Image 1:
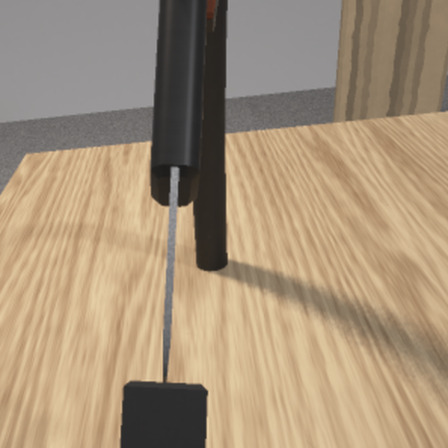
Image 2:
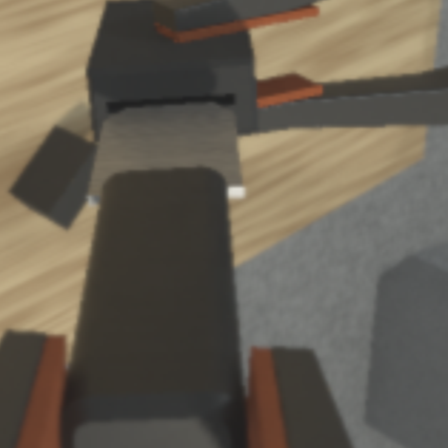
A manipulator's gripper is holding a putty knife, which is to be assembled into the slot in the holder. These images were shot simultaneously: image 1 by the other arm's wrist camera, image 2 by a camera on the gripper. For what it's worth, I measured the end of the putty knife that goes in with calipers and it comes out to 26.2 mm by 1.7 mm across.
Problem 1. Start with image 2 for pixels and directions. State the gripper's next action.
It's lined up and straight, so guide it straight in.
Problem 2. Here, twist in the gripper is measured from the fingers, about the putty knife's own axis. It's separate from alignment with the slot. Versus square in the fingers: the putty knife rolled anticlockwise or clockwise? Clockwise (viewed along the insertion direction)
anticlockwise
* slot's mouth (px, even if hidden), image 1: [164, 389]
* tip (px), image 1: [164, 380]
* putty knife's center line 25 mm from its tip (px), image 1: [170, 275]
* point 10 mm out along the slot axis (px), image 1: [166, 346]
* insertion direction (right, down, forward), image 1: [-0.05, 0.98, -0.17]
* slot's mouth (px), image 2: [170, 103]
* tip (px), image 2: [169, 107]
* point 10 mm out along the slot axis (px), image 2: [169, 119]
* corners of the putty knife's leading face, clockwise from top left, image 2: [126, 108], [212, 102], [212, 106], [127, 111]
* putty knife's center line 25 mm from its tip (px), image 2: [167, 151]
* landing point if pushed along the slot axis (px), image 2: [169, 104]
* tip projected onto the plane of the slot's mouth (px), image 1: [164, 389]
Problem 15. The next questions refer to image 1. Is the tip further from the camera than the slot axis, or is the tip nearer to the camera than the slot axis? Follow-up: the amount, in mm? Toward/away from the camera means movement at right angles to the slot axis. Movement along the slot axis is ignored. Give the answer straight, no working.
further, 0.2 mm
